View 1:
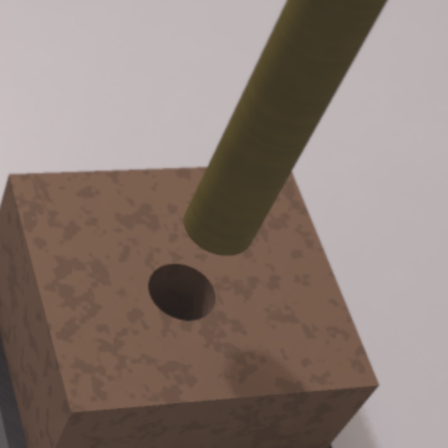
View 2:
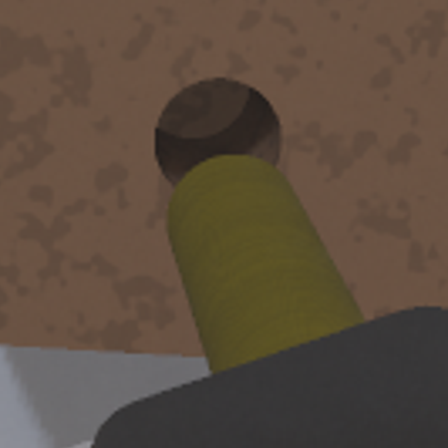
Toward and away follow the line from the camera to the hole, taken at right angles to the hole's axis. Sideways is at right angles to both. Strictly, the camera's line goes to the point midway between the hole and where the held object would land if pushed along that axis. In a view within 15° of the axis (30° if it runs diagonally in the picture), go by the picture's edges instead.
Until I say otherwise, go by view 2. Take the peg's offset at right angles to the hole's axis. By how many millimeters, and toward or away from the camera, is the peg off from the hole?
1 mm away from the camera.
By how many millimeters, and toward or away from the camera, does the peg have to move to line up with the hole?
1 mm toward the camera.
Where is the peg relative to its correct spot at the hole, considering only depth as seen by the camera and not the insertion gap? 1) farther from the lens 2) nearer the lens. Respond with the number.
1
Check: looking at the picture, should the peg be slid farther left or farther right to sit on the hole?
Farther right
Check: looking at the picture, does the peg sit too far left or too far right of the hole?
Too far left
